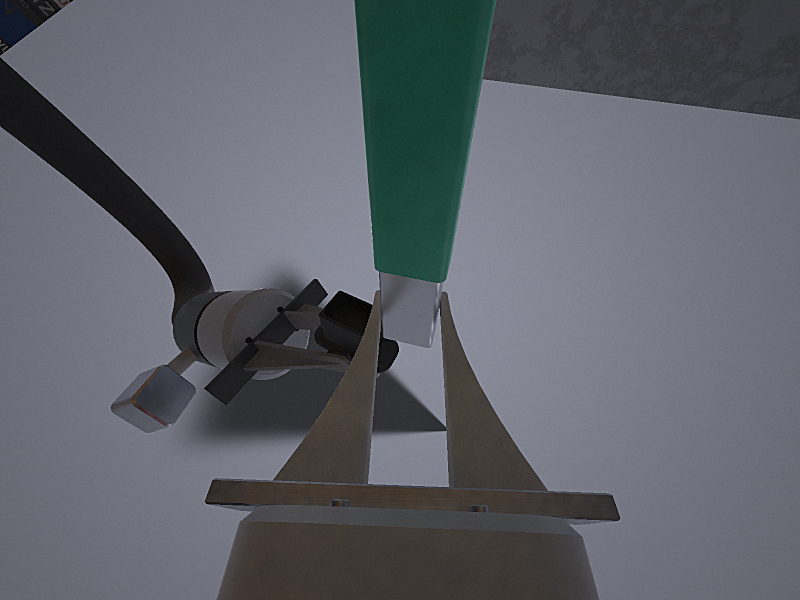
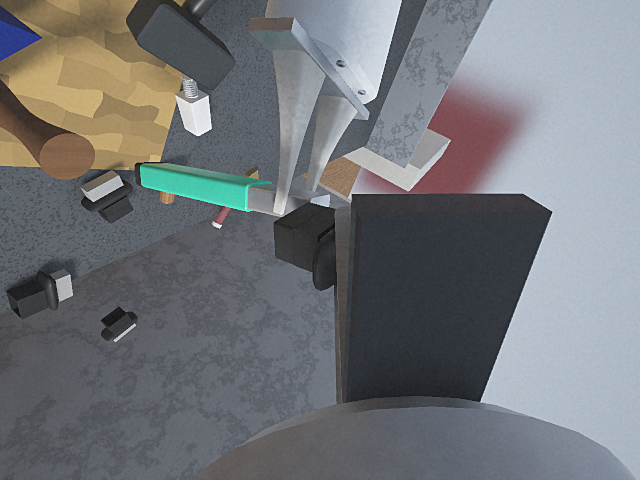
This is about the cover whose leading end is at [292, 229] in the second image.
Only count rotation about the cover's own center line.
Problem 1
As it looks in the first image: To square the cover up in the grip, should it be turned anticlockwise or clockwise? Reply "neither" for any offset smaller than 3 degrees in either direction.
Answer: neither
